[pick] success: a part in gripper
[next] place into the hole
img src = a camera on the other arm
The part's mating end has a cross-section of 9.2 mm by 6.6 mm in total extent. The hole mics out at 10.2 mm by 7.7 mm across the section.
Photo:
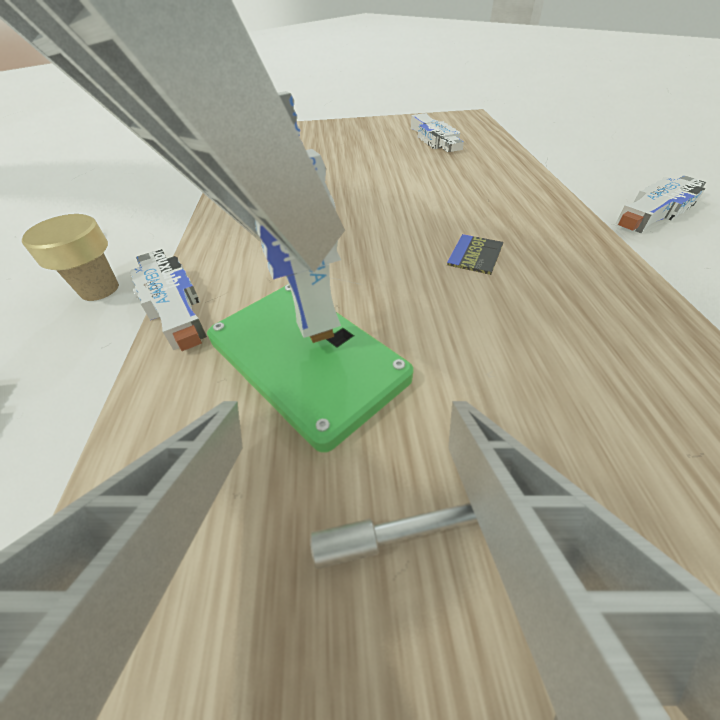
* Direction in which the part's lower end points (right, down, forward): [0.12, 0.74, 0.67]
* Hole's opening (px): (340,337)
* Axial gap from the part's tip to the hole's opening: 3.8 mm
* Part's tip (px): (321,335)
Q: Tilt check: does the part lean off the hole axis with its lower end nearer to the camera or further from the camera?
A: Nearer
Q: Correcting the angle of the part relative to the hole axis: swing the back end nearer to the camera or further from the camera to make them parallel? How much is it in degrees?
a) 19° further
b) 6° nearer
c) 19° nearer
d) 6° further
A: b
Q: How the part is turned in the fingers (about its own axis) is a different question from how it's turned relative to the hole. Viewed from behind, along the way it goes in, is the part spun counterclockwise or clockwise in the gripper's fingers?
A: clockwise
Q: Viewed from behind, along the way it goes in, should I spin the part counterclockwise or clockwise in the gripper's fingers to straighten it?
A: counterclockwise
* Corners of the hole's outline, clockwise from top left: (324,339), (342,327), (355,335), (336,348)
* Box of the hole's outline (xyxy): [324, 327, 355, 348]
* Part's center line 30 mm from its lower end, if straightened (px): (311,274)
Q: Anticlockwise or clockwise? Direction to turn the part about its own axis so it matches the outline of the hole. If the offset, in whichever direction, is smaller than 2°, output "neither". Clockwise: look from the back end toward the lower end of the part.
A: Anticlockwise
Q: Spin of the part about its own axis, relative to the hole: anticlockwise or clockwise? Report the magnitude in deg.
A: Clockwise, 22°
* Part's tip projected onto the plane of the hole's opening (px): (322,342)
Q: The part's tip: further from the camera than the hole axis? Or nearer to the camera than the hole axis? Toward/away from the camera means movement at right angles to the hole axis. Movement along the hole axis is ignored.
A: Nearer
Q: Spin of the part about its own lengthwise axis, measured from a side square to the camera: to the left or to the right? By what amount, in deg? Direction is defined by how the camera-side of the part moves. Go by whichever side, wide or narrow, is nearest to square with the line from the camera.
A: Right, 8°
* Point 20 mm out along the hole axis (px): (336,299)
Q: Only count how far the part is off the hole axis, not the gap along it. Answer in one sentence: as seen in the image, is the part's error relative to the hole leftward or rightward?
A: Its error is leftward.
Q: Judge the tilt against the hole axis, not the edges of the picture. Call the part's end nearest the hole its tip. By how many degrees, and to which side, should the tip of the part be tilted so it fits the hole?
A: 4° to the left
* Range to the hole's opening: 15.8 cm
